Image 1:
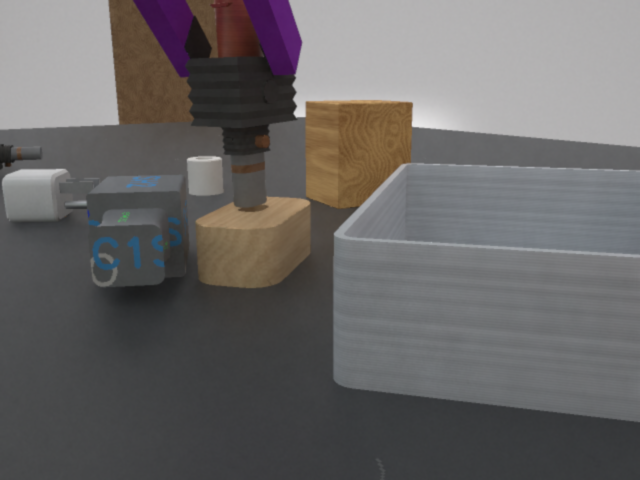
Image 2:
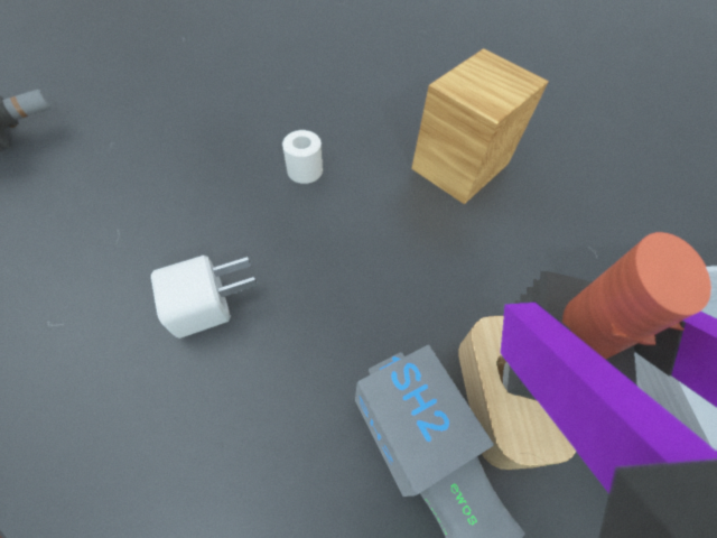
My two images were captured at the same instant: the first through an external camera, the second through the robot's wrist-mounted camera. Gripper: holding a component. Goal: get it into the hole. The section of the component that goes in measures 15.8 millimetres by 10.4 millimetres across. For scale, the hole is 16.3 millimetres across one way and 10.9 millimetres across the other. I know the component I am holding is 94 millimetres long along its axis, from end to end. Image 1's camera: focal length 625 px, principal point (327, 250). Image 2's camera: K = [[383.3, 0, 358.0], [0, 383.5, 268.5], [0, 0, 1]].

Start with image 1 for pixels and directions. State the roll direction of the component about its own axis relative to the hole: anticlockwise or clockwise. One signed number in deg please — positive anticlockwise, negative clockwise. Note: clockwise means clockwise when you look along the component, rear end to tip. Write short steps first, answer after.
Across its tip, its midline runs from (241, 202) to (259, 204)
Matched to the hole, that would run from (239, 203) to (261, 204)
So it's rolled about 20° clockwise
Answer: -20

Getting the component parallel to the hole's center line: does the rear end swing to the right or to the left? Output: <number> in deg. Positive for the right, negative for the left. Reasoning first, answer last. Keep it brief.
Tip at (250, 203)
50 mm back along its center line: (242, 81)
If it were straight, that would be at (246, 81)
The difference has a component of 3.7 px to the left
At about 2.5 px/mm, that's 3.7 / 2.5 = 1.5 mm
Its rear end leans asin(1.5 / 50) = 2° that way, so its tip points to the right
Answer: 2

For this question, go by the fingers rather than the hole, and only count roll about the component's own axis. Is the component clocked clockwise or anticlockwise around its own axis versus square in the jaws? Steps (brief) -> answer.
Across its tip, its midline runs from (241, 202) to (259, 204)
Square in the fingers, that would run from (239, 203) to (261, 204)
So it's rolled about 20° clockwise
Answer: Clockwise

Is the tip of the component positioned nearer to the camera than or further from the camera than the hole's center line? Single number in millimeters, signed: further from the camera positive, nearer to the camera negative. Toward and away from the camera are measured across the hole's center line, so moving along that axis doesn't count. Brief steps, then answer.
Image 1: tip at (250, 203), hole at (253, 207)
Image 2: tip at (514, 377), hole at (510, 371)
Let g be the gap along the axis, d the offset away from image 1's camera, and s the offset to the right in image 1
s ≈ -1.2 mm
In image 1 it looks 1.8 mm out along the axis: 0.98 g + 0.2 d = 1.8
In image 2 it looks 2.8 mm across the axis (down is positive): -0.99 d + 0.15 s = 2.8
Solving: g = 2.5 mm, d = -3.0 mm
Answer: -3.0

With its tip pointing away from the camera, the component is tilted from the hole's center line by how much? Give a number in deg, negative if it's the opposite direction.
1

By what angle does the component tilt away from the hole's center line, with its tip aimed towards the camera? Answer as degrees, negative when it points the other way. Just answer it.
-1
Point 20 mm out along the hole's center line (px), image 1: (252, 161)
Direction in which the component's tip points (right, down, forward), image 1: [0.03, 0.96, 0.29]
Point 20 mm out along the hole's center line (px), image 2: (529, 357)
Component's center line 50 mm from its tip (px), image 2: (573, 338)
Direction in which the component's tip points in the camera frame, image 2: [-0.01, 0.49, 0.87]
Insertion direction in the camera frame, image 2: [-0.03, 0.52, 0.85]
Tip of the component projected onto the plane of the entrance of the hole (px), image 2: (512, 379)
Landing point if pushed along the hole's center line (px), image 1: (250, 209)
